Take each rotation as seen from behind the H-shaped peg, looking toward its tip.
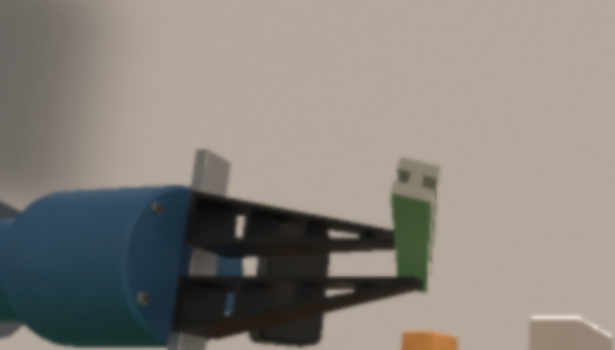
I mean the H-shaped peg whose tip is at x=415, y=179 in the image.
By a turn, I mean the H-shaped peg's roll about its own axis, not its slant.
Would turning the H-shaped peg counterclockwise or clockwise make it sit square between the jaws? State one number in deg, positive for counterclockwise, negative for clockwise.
-9
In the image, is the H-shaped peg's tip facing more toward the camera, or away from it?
toward
